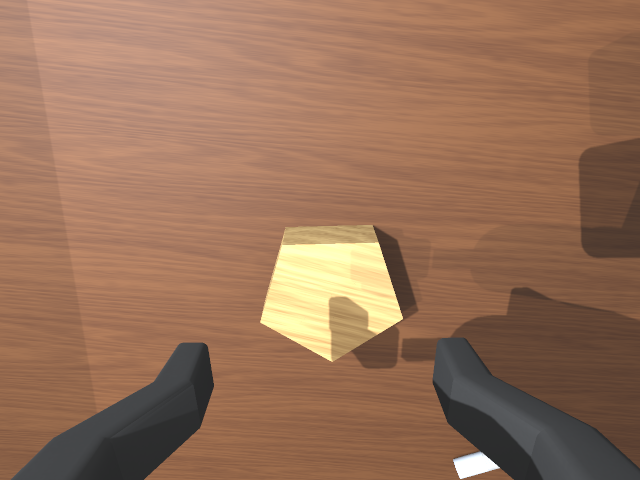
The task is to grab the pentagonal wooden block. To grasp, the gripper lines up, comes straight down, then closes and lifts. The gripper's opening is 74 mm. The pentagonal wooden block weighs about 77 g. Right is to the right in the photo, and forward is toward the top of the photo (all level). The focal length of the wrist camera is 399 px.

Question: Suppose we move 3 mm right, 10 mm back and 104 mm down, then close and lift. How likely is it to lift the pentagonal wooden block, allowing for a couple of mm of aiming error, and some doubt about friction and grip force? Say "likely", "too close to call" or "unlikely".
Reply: too close to call

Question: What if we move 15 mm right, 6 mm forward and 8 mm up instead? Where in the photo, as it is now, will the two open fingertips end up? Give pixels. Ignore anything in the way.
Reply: (249, 369) and (491, 365)

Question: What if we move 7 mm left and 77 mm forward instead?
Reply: (150, 127) and (441, 121)

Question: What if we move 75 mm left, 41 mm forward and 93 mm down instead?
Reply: (98, 176) and (244, 173)

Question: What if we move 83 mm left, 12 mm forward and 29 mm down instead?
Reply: (12, 292) and (203, 288)
